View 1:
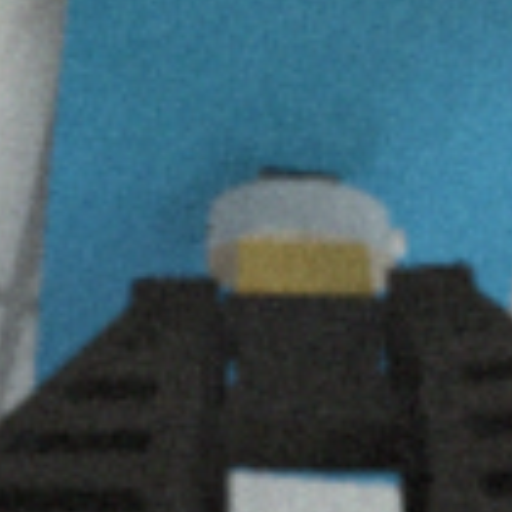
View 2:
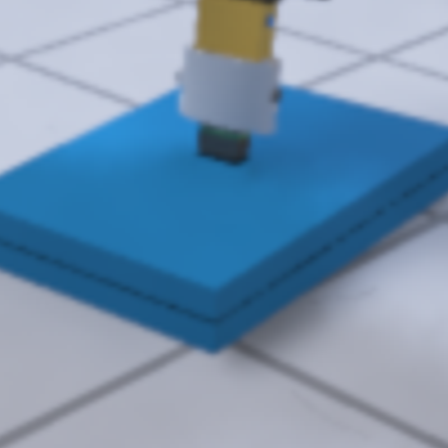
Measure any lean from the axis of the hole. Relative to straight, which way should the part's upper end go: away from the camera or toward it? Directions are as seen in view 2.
Its upper end should go toward the camera.
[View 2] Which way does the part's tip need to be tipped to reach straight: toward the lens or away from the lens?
Away from the lens, by 5.9°.
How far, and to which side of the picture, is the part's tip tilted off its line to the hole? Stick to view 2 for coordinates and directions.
4.2° to the left
